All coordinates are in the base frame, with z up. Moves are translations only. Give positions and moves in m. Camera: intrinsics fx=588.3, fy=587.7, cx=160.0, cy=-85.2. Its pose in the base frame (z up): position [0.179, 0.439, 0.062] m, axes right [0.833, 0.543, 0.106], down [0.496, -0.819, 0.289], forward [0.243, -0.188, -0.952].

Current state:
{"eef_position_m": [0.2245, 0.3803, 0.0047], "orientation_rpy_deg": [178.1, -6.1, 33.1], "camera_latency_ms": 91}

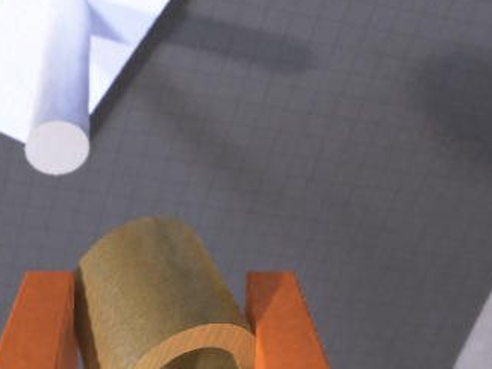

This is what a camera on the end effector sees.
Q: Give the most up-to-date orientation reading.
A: [178.1, -6.1, 33.1]

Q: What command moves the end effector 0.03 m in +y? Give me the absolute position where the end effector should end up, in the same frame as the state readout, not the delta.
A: [0.2245, 0.4103, 0.0047]
